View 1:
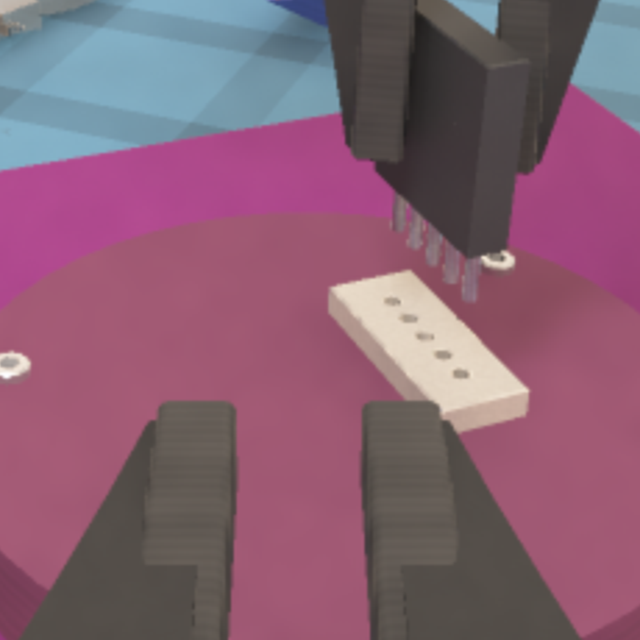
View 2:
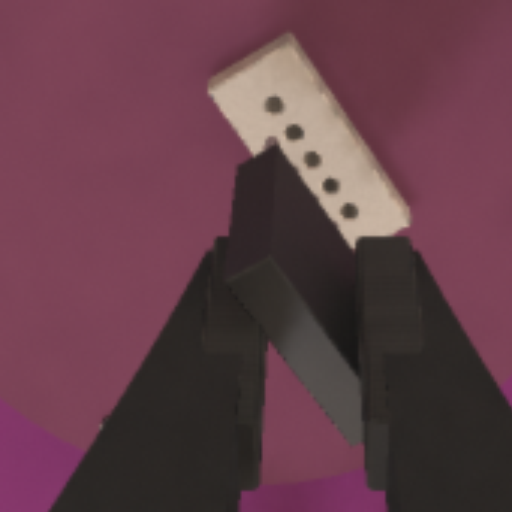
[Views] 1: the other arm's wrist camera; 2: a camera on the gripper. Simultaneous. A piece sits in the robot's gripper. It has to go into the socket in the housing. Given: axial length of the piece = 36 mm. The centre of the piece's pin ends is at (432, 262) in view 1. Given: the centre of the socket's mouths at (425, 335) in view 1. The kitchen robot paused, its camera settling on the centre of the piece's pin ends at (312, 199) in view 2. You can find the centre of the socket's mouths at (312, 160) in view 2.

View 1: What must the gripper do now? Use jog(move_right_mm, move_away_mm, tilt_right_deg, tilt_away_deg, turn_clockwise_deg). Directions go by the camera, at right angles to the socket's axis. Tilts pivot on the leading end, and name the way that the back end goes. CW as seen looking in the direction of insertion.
jog(0.0, -0.1, 0, 0, 0)
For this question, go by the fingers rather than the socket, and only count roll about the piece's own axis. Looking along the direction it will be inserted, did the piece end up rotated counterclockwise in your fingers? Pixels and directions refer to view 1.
Yes
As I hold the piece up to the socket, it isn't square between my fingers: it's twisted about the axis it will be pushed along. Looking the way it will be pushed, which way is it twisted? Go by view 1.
Counterclockwise
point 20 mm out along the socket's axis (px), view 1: (437, 213)
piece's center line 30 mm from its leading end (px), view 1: (451, 64)
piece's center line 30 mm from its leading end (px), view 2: (312, 326)
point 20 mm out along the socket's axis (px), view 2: (312, 229)
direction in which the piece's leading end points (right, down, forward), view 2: [0.01, -0.46, 0.89]
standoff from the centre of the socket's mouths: 12.1 mm
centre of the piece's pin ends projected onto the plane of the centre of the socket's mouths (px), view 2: (312, 159)
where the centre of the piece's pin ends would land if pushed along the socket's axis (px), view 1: (425, 334)
